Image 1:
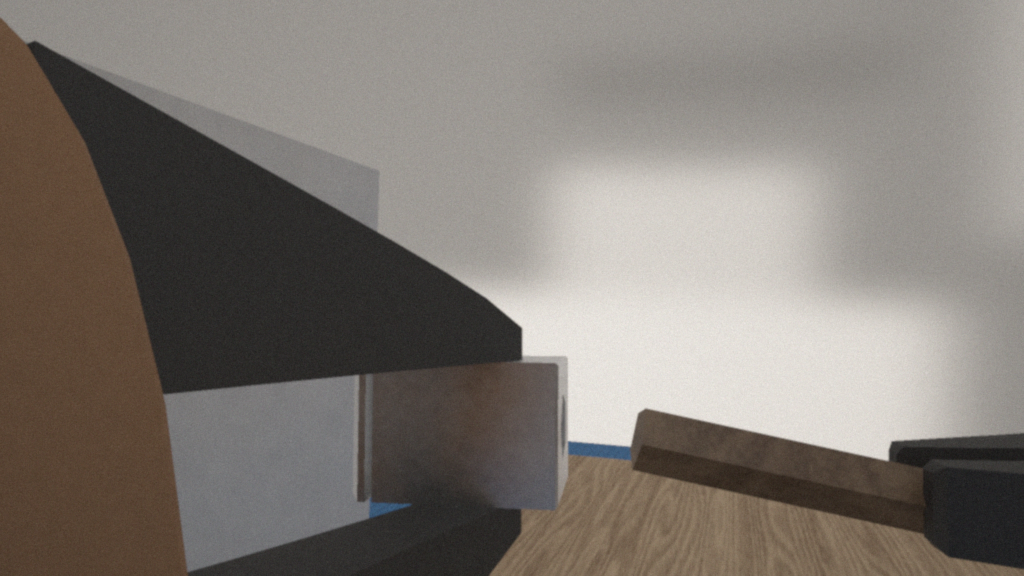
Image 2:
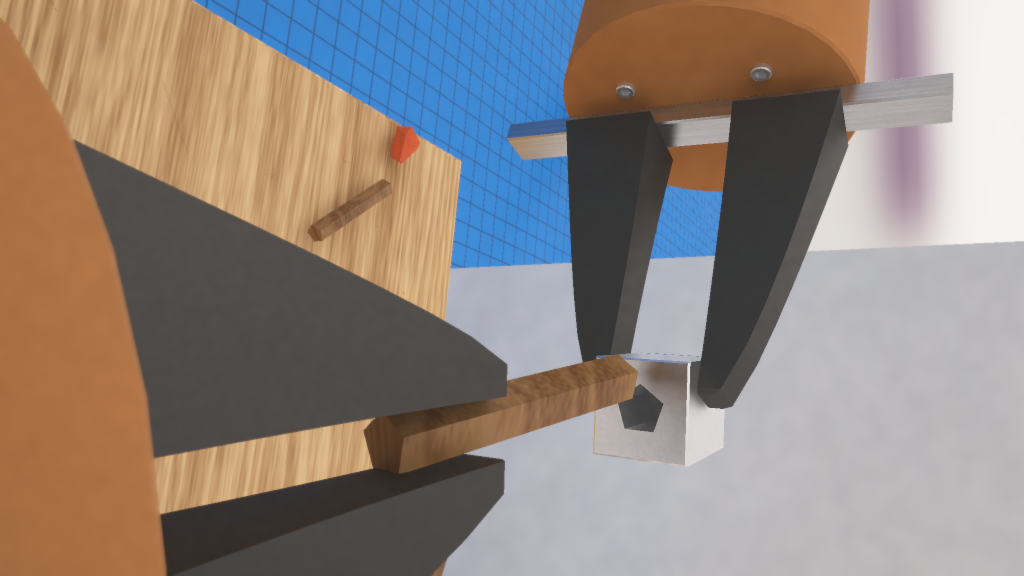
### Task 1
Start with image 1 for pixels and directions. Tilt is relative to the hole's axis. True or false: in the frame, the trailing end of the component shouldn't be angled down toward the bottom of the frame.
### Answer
True

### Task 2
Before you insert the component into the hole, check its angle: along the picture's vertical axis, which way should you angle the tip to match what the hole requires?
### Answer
Down

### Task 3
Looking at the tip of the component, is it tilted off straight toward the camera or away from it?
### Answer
Toward

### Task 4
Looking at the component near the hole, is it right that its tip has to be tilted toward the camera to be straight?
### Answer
No

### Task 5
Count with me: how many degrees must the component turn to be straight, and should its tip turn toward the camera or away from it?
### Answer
9 degrees, away from the camera.

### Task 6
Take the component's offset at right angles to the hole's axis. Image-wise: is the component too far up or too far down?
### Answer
Too far down

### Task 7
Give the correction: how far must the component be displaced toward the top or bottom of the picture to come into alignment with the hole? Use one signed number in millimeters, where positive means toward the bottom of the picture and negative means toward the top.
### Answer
-1.3 mm

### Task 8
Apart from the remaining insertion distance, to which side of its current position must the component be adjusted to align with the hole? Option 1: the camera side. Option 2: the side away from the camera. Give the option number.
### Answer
2
